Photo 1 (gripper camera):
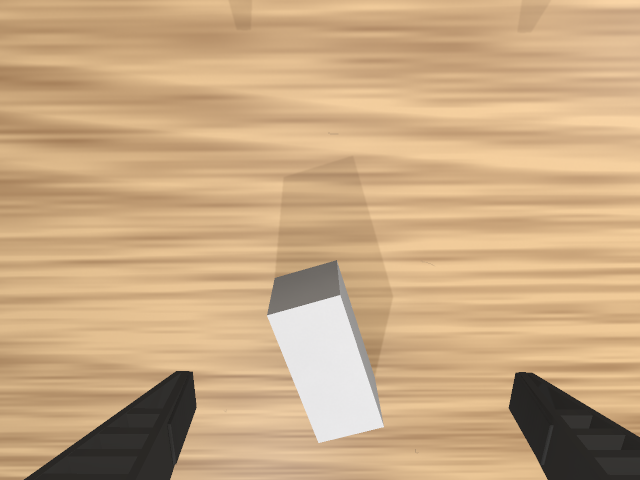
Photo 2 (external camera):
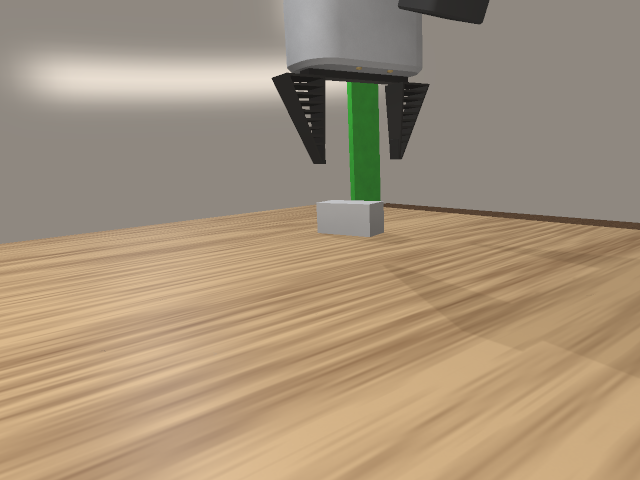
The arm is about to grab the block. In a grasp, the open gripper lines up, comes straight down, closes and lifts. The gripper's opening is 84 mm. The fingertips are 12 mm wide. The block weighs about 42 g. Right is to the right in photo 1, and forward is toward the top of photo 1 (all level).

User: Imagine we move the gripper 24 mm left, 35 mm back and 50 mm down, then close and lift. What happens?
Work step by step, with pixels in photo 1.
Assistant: Open fingertips: [174, 378] and [385, 379]
Their height above the table: 18 mm
Way in: clear.
The fingers overlap it by 12 mm from their tips.
Width at the pads: 26 mm
Once gripped, the pads press on it head-on.
Weight: about 42 g
Center of mass: [327, 350], 12 mm horizontally from the middle of where it's gripped
The pads can hold that.
Answer: It's held firmly, and lifts cleanly.

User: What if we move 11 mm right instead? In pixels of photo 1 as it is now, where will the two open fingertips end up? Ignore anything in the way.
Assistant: [235, 389] and [551, 390]

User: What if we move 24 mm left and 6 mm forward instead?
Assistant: [101, 370] and [424, 371]

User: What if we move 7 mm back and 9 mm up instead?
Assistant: [188, 436] and [522, 437]
